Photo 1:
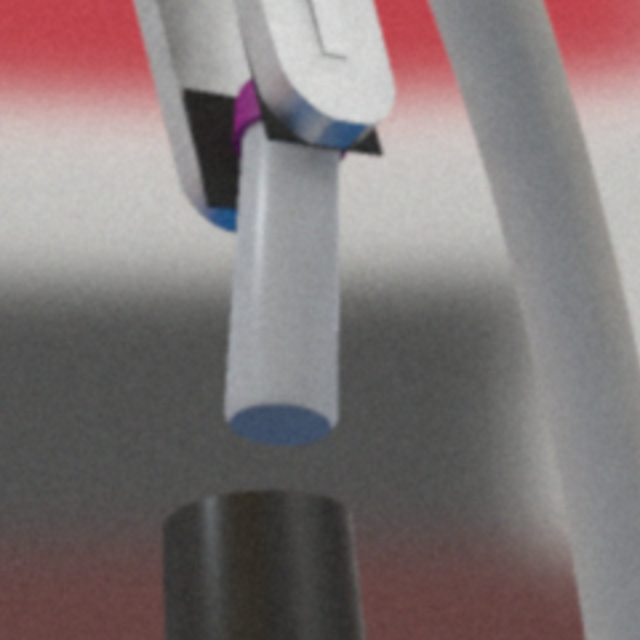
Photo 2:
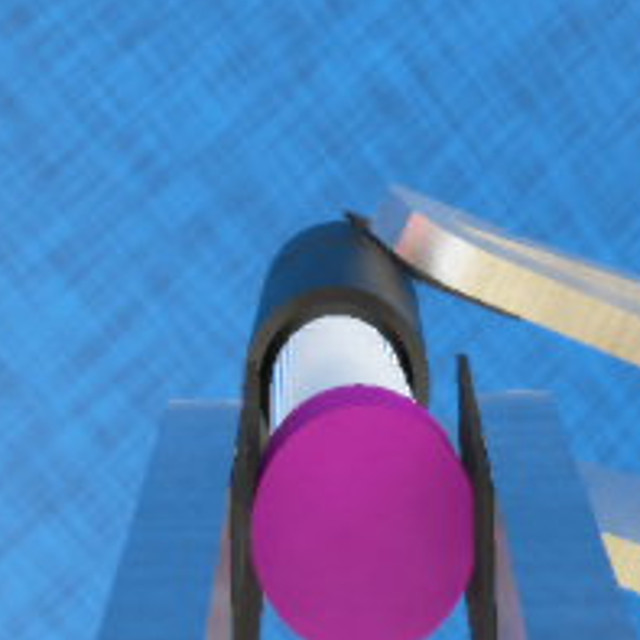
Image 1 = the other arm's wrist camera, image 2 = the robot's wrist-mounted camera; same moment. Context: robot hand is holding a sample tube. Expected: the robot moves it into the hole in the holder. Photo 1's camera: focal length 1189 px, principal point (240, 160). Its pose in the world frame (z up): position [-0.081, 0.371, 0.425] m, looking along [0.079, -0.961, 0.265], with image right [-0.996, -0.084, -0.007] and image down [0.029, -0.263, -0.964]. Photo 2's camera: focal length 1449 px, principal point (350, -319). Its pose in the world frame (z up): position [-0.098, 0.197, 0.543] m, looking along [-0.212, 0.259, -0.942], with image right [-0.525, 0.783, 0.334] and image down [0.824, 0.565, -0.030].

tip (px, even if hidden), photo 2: (336, 383)
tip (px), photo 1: (280, 425)

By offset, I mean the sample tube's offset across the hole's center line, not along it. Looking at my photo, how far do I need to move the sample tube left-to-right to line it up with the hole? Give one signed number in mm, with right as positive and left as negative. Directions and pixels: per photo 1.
-2.7 mm

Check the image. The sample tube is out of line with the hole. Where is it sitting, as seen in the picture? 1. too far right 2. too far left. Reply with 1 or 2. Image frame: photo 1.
1
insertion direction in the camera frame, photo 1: [0.05, 0.81, -0.59]

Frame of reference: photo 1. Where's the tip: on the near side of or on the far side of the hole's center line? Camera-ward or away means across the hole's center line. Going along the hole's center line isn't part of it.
far side
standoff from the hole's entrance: 9.6 mm
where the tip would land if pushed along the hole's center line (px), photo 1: (288, 528)
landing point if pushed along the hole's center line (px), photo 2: (337, 349)
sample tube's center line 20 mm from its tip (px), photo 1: (287, 242)
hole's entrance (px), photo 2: (335, 385)

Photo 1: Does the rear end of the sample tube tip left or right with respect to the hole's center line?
right
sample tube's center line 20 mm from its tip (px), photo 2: (348, 446)
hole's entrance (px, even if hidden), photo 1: (257, 524)
